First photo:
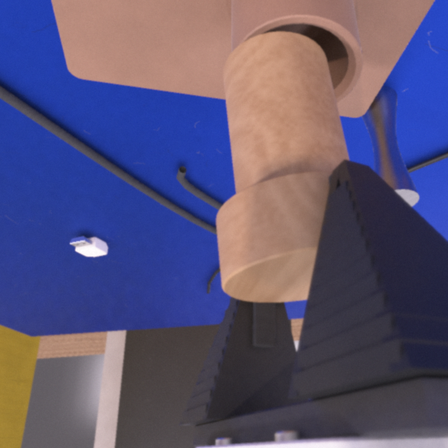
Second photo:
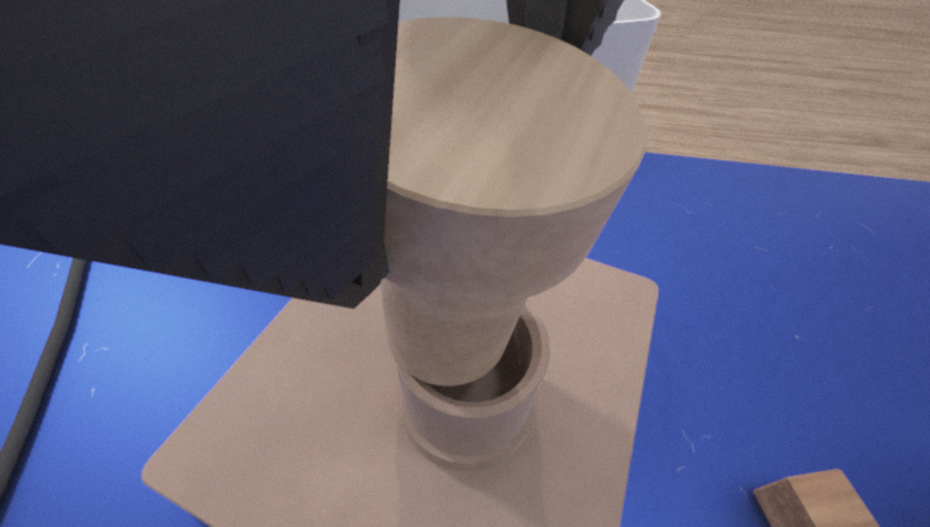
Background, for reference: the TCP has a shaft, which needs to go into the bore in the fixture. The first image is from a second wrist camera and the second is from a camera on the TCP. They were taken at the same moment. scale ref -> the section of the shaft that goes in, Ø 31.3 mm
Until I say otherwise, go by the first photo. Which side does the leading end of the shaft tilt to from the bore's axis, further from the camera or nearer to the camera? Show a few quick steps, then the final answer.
If it were straight, the shaft would be seen about 45° from end-on
It's seen about 48° from end-on
Its back end leans 48 - 45 = 3° further from the camera, so its leading end points nearer to the camera
Final answer: Nearer
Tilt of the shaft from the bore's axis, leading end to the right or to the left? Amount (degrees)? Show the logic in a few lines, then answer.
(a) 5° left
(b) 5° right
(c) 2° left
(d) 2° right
Leading end at [275, 73]
50 mm back along its center line: [301, 225]
If it were straight, that would be at [284, 222]
The difference has a component of 16.3 px to the right
At about 3.92 px/mm, that's 16.3 / 3.92 = 4.2 mm
Its back end leans asin(4.2 / 50) = 5° that way, so its leading end points to the left
Final answer: a
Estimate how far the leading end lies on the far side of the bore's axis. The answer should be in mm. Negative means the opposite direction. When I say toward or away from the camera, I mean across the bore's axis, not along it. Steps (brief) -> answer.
The first photo: leading end at [275, 73], bore at [297, 72]
The second photo: leading end at [447, 325], bore at [472, 338]
Let g be the gap along the axis, d the offset away from the first photo's camera, and s the offset to the right in the first photo
s ≈ -6.6 mm
In the first photo it looks -0.3 mm out along the axis: 0.71 g + 0.71 d + 0.02 s = -0.3
In the second photo it looks 2.6 mm out along the axis: 0.49 g - 0.87 d - 0.02 s = 2.6
Solving: g = 1.7 mm, d = -1.9 mm
Final answer: -1.9
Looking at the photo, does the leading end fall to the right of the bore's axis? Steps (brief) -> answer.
Leading end at [275, 73], bore at [297, 72]
Gap along the axis ≈ 1.7 mm
Pushed straight in, it lands at [275, 69]
Its miss has a component of 21.9 px to the left
Scale that way ≈ 3.29 px/mm
Offset = 21.9 / 3.29 = 6.7 mm
Final answer: No
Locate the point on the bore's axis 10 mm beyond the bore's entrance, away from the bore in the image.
[299, 98]
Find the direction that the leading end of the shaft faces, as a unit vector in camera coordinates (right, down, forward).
[-0.15, -0.92, 0.37]
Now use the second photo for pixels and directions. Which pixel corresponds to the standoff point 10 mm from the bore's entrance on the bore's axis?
[474, 317]
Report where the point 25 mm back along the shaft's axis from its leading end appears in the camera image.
[456, 269]
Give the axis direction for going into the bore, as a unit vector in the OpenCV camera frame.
[-0.03, 0.64, 0.77]
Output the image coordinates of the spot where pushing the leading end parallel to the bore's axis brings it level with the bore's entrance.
[447, 329]
